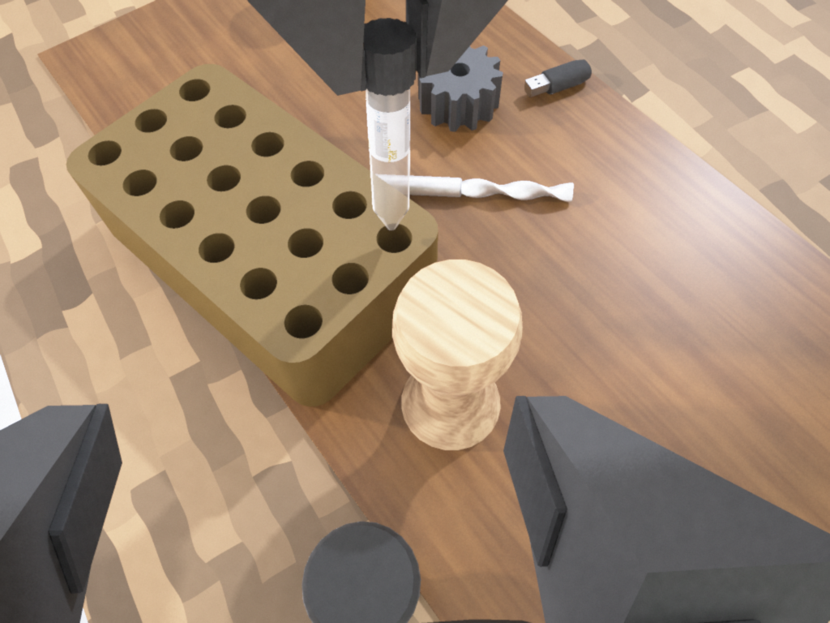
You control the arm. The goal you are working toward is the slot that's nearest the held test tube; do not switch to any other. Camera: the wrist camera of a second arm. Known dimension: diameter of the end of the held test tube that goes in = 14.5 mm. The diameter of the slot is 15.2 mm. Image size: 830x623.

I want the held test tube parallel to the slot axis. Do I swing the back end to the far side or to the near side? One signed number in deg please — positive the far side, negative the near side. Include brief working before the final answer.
Tip at (391, 226)
50 mm back along its center line: (389, 134)
If it were straight, that would be at (384, 142)
The difference has a component of 7.4 px to the far side
At about 2.16 px/mm, that's 7.4 / 2.16 = 3.4 mm
Its back end leans asin(3.4 / 50) = 4° that way, so its tip points to the near side
Final answer: -4
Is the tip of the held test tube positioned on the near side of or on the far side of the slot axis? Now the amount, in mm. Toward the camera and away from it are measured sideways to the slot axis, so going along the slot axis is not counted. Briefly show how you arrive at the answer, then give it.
Tip at (391, 226), slot at (394, 238)
Gap along the axis ≈ 7.9 mm
Pushed straight in, it lands at (392, 237)
Its miss has a component of 0.3 px to the far side
Scale that way ≈ 1.95 px/mm
Offset = 0.3 / 1.95 = 0.2 mm
Final answer: 0.2 mm to the far side
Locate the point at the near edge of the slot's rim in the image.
(395, 252)
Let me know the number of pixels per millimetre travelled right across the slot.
2.4
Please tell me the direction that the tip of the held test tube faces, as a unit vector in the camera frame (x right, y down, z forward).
[-0.01, 0.54, 0.84]
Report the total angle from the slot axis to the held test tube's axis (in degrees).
4
